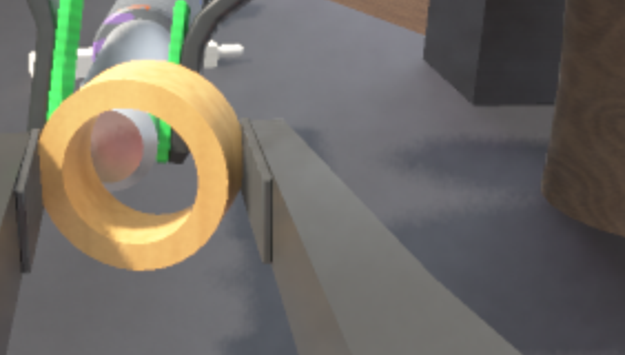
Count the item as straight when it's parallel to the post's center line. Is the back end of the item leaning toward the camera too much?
No

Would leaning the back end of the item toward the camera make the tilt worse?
No

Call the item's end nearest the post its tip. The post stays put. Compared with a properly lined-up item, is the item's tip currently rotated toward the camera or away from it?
The tip is rotated 4.1° toward the camera.

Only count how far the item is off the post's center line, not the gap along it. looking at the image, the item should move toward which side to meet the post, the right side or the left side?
the left side

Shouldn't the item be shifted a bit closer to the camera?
No

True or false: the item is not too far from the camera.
True

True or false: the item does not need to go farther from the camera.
False

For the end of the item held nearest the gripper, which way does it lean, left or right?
left
